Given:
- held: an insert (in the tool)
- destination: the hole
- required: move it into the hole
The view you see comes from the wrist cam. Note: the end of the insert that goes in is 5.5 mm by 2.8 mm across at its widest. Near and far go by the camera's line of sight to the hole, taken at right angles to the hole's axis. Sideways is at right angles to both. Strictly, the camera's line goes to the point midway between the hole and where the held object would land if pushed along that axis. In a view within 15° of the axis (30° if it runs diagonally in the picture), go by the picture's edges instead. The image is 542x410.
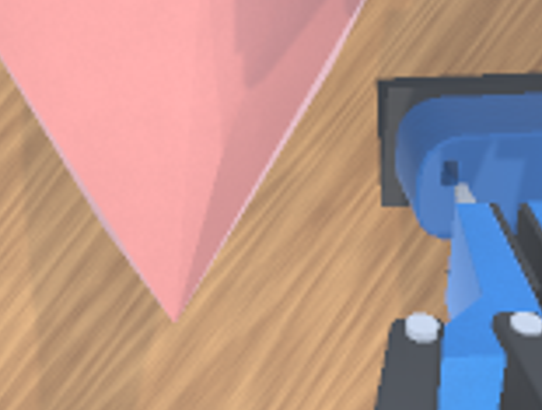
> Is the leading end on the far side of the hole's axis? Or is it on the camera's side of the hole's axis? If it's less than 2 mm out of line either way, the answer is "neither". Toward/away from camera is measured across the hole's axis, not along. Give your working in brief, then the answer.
Leading end at (461, 194), hole at (450, 173)
Gap along the axis ≈ 1.1 mm
Pushed straight in, it lands at (459, 192)
Its miss has a component of 21.0 px away from the camera
Scale that way ≈ 3.78 px/mm
Offset = 21.0 / 3.78 = 5.6 mm
Answer: Far side
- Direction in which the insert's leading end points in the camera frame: [-0.05, -0.41, 0.91]
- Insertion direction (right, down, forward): [-0.05, -0.42, 0.90]
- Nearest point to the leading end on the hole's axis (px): (451, 175)
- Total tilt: 1°
